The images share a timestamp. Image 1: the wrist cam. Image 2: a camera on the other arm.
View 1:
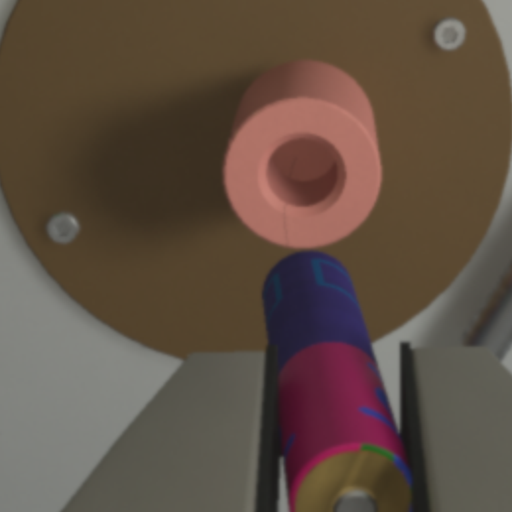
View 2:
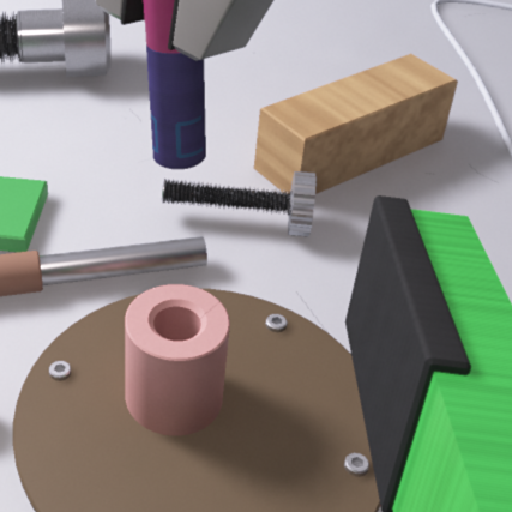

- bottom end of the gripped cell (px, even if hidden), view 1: (307, 292)
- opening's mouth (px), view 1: (301, 175)
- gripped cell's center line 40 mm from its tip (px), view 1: (347, 477)
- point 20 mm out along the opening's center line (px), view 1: (299, 220)
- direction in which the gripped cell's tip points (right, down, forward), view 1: [-0.11, -0.25, 0.96]
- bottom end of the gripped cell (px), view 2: (179, 156)
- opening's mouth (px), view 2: (177, 319)
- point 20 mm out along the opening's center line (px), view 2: (180, 254)
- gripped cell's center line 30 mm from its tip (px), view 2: (173, 13)
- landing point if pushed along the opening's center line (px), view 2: (172, 316)
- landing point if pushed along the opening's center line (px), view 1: (311, 175)
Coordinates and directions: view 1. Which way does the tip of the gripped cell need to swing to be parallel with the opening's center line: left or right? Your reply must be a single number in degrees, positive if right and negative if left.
6
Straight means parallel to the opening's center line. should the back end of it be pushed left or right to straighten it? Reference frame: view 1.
left
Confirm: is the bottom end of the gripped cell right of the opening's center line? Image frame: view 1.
yes
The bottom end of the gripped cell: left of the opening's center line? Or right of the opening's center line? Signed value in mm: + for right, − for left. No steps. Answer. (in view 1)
1.5
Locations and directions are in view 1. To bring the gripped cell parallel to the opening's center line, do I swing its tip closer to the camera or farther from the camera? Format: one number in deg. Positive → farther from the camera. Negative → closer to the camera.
0
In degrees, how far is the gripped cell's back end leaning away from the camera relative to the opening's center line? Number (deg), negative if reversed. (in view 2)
4
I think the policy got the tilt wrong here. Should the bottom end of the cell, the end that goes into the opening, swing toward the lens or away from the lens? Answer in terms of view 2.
away
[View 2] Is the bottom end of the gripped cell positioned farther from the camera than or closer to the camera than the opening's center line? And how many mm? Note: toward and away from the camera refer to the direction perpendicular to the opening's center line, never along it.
farther, 1.0 mm
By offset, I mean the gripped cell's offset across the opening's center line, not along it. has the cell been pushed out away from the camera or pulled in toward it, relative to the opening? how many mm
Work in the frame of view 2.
pushed out away from the camera, 1.0 mm
